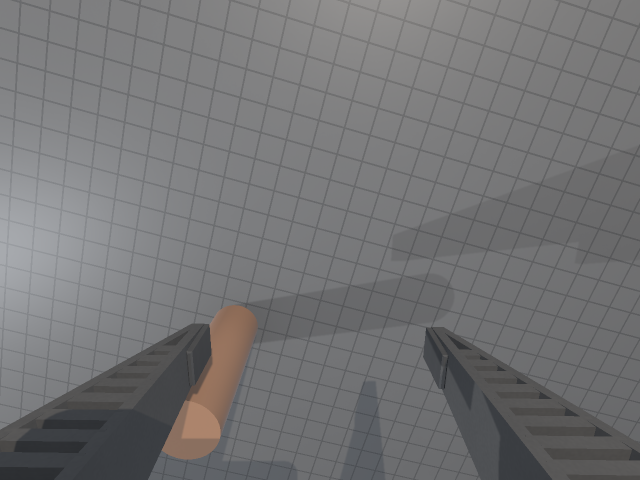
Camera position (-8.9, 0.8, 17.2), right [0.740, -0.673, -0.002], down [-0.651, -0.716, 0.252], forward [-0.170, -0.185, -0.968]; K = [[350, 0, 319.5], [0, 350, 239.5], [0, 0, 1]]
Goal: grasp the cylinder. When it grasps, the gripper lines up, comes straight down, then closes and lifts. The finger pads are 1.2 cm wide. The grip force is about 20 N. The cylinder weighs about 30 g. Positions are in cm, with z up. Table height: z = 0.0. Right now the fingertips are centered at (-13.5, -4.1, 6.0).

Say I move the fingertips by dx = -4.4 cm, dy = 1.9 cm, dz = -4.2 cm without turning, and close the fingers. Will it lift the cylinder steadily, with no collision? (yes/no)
yes

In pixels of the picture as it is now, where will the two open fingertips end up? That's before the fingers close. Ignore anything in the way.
(146, 320) and (303, 323)

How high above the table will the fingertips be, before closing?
1.8 cm

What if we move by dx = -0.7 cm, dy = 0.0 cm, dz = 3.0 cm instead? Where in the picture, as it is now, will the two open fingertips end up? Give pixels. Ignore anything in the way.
(160, 410) and (433, 414)

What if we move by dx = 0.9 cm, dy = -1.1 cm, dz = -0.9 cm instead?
(255, 333) and (454, 336)

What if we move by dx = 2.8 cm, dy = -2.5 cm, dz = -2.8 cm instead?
(317, 304) and (493, 306)

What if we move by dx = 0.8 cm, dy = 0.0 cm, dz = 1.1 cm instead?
(217, 341) and (452, 345)
